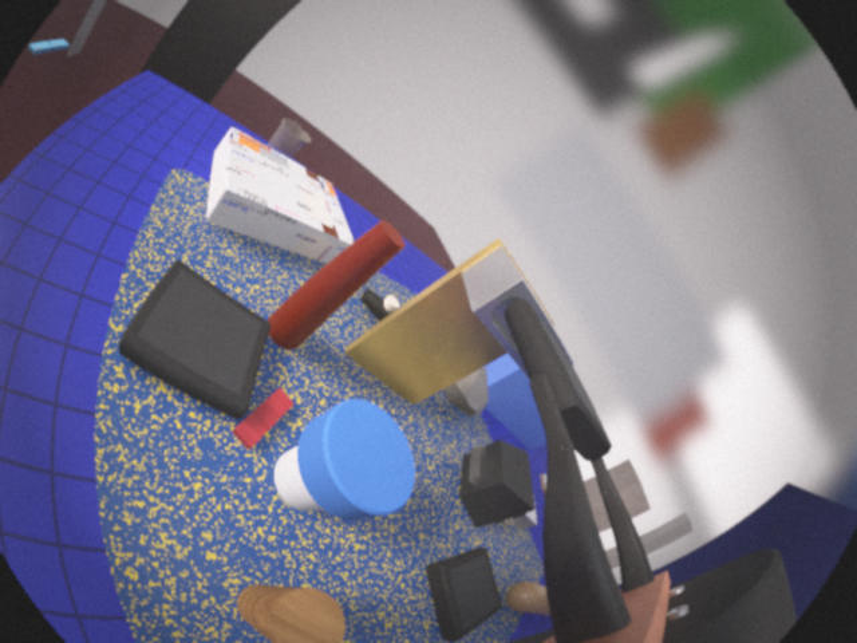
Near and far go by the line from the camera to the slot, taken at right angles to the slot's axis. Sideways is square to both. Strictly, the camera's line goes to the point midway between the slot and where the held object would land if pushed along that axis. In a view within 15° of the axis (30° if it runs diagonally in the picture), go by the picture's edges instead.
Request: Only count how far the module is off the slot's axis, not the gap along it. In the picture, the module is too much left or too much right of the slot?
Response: Too much right

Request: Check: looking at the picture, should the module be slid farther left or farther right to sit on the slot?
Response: Farther left

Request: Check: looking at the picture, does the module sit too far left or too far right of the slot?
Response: Too far right

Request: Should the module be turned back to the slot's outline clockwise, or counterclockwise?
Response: clockwise

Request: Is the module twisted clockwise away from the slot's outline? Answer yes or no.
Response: No

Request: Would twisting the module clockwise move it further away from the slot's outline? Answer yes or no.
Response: No
